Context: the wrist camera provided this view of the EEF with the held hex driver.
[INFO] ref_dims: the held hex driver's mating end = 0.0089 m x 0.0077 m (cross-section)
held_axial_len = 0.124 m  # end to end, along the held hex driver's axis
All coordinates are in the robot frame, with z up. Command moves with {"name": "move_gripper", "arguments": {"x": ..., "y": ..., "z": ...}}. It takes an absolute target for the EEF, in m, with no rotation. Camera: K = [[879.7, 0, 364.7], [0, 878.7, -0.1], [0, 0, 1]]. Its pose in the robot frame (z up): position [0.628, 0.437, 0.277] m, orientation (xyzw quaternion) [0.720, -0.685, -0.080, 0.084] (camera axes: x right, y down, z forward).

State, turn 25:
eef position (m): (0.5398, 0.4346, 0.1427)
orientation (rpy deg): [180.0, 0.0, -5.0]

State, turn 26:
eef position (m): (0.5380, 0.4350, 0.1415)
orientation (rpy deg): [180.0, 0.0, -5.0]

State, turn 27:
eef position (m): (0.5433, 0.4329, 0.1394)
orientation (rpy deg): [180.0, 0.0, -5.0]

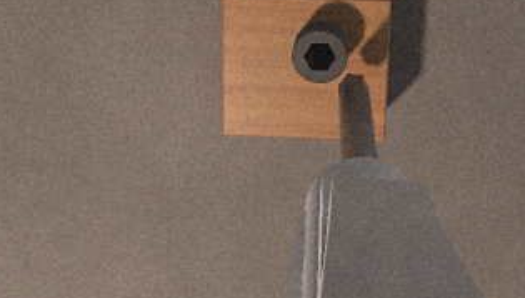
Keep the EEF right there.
{"name": "move_gripper", "arguments": {"x": 0.5433, "y": 0.4329, "z": 0.1394}}
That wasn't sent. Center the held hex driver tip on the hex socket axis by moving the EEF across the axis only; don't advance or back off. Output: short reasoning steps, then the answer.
Now at (0.5433, 0.4329, 0.1394)
Move by (0.0081, 0.0101, 0.0000)
x: 0.5433 + 0.0081 = 0.5514
y: 0.4329 + 0.0101 = 0.4430
z: 0.1394 + 0.0000 = 0.1394
So: {"name": "move_gripper", "arguments": {"x": 0.5514, "y": 0.4430, "z": 0.1394}}
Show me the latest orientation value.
[180.0, 0.0, -5.0]
